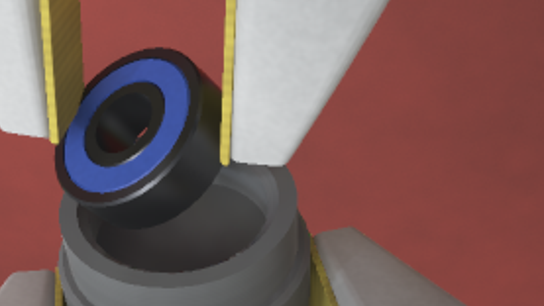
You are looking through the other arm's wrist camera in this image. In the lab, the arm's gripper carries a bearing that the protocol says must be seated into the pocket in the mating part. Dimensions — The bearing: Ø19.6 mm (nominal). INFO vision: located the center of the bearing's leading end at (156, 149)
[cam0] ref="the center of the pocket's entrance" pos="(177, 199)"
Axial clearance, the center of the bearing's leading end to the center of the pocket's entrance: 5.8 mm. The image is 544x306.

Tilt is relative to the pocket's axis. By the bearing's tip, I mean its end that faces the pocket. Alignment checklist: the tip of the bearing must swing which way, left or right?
left
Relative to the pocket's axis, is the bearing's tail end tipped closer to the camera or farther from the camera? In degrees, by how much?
14.1° closer
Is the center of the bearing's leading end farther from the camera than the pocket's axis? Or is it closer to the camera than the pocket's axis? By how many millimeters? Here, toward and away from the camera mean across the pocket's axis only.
2 mm farther
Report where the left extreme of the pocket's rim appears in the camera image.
(86, 210)
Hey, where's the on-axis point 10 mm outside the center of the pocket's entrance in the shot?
(167, 129)
